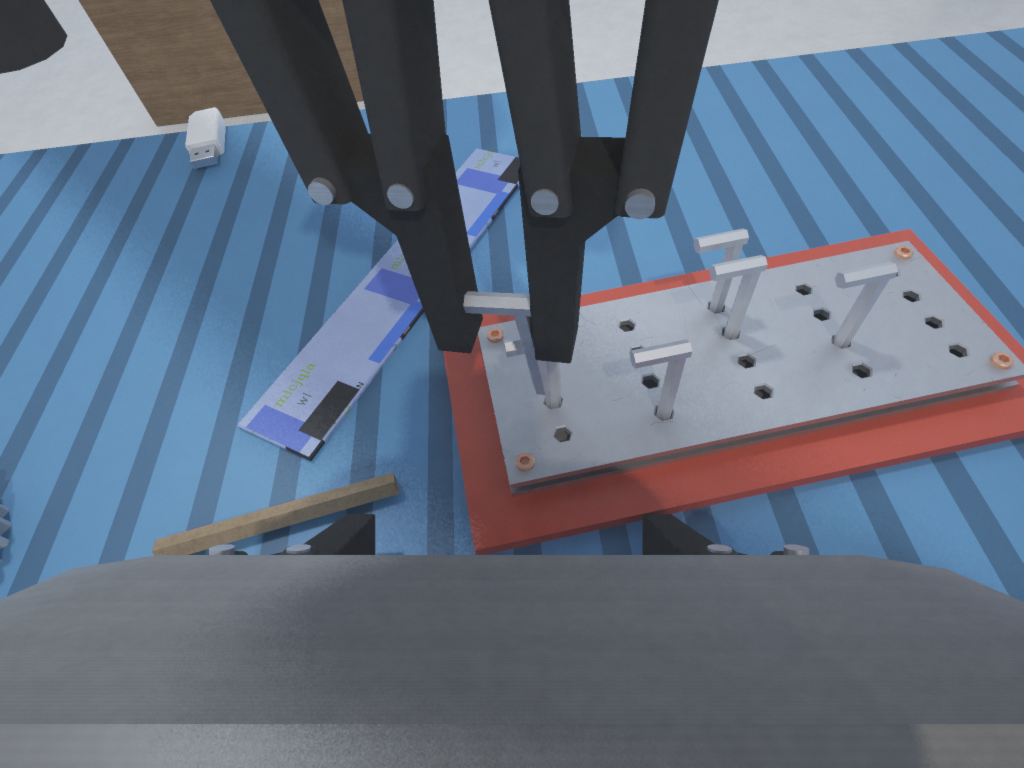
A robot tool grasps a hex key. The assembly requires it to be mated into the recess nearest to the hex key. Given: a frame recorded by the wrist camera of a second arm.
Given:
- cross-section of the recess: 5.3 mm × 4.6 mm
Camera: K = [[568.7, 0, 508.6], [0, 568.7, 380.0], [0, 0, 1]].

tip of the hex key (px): [542, 388]
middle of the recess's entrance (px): [562, 433]
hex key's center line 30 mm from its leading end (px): [525, 318]
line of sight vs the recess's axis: 30 deg
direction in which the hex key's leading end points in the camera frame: [0.18, 0.52, 0.84]
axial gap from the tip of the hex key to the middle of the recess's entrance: 22 mm
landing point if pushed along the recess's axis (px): [545, 431]
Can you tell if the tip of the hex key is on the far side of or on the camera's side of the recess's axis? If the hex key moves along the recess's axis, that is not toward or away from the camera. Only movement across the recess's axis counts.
far side
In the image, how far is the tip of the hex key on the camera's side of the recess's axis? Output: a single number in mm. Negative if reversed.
-1
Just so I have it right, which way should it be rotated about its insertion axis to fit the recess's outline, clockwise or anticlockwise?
Anticlockwise
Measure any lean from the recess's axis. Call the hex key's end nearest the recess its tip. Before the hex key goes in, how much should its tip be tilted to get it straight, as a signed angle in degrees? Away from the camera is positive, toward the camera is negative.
-4°
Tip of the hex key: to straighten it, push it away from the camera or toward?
Toward
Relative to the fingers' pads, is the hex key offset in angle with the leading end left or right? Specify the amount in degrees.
right, 3 deg
